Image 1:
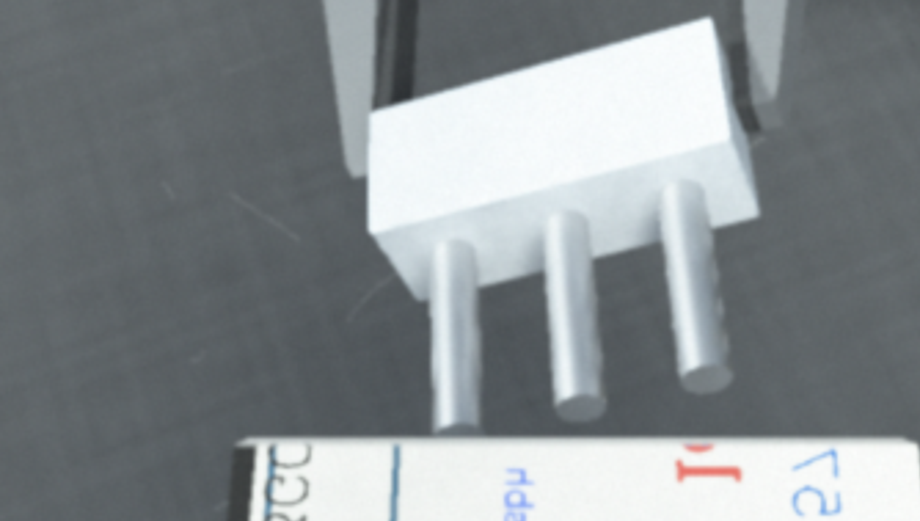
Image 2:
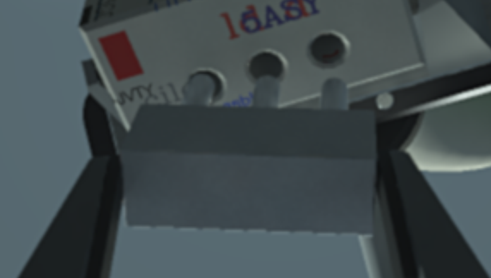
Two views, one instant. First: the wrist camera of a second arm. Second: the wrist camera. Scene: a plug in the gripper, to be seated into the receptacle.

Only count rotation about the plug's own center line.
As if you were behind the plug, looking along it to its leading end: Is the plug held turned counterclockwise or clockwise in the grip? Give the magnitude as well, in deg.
0.4 degrees clockwise
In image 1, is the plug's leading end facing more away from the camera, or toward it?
Toward
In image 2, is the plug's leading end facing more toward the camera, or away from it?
Away
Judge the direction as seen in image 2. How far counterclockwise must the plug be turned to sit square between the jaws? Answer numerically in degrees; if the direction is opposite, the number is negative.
+0.4
